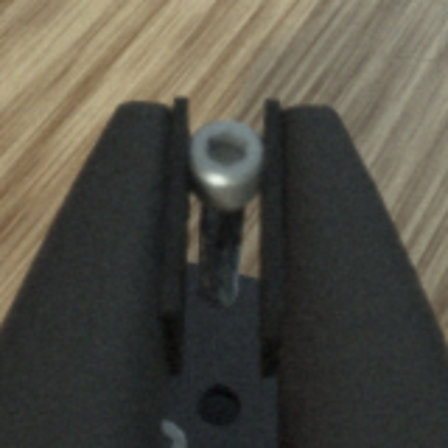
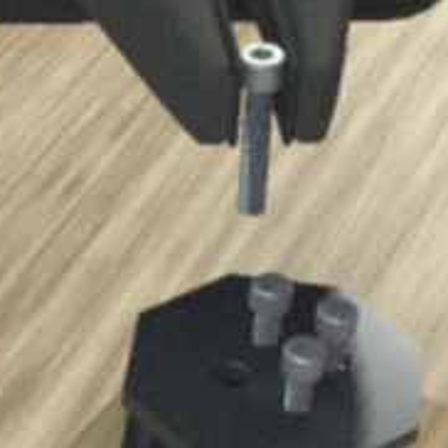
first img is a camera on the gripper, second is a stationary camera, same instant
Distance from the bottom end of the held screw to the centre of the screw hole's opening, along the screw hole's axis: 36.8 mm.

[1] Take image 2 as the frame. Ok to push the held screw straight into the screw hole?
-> Yes. It's lined up and straight, so slide it straight in.
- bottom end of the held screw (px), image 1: [216, 292]
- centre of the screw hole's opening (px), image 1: [218, 405]
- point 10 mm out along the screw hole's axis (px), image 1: [218, 379]
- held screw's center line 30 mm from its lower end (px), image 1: [226, 149]
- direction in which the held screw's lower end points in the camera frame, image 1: [-0.03, 0.55, 0.83]
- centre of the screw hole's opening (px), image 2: [232, 374]
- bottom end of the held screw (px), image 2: [251, 209]
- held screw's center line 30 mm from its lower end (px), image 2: [262, 54]
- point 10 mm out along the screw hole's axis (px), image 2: [236, 331]
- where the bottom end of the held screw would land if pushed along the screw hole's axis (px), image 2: [234, 374]
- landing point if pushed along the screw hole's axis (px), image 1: [215, 405]
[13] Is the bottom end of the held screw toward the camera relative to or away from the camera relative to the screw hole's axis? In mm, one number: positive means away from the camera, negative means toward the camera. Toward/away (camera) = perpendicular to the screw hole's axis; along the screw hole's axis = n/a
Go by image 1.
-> 0
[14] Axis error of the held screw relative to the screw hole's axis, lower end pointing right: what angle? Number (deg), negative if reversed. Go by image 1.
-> -1
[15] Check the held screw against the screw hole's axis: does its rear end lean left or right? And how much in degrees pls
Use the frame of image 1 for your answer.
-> right, 1°
